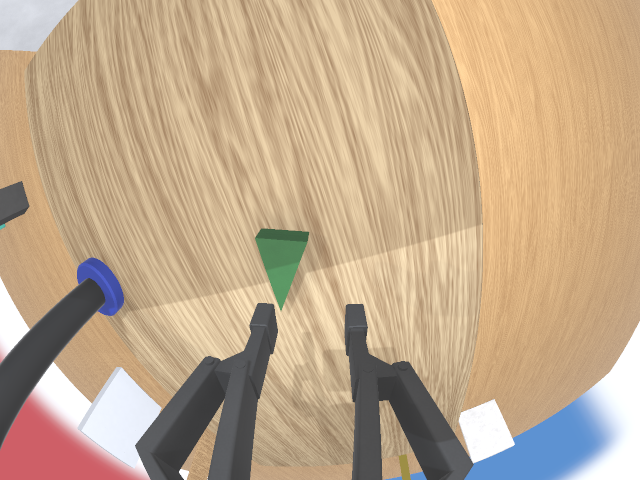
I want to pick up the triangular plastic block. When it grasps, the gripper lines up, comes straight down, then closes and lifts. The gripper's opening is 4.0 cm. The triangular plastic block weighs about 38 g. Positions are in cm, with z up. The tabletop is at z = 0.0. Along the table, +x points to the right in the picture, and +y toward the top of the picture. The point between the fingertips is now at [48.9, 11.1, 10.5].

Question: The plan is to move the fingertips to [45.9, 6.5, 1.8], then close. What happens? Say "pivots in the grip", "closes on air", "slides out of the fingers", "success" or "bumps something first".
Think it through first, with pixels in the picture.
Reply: Open fingertips: [265, 294] and [305, 295]
Their height above the table: 1.8 cm
Way in: clear.
The fingers overlap it by 0.6 cm from their tips.
Width at the pads: 1.4 cm
Once gripped, the pads press on it about 15° from head-on.
Weight: about 38 g
Center of mass: [282, 260], 3.4 cm horizontally from the middle of where it's gripped
The pads can hold that.
Answer: success

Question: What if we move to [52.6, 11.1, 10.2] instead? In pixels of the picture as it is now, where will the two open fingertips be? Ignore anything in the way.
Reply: [339, 316] and [404, 314]

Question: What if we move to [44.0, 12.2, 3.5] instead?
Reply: [233, 249] and [279, 249]
